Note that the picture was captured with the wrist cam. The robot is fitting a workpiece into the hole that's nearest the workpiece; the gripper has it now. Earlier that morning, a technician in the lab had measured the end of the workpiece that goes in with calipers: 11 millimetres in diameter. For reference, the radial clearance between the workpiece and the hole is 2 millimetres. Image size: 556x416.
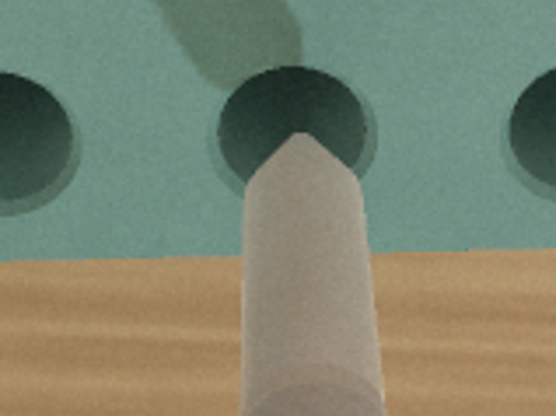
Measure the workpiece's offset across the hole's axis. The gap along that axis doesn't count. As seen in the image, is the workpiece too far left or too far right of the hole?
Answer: Too far right
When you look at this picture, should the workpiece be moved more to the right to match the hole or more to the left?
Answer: left
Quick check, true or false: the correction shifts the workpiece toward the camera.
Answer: False
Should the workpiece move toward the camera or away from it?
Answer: away
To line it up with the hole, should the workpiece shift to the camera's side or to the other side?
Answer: the other side
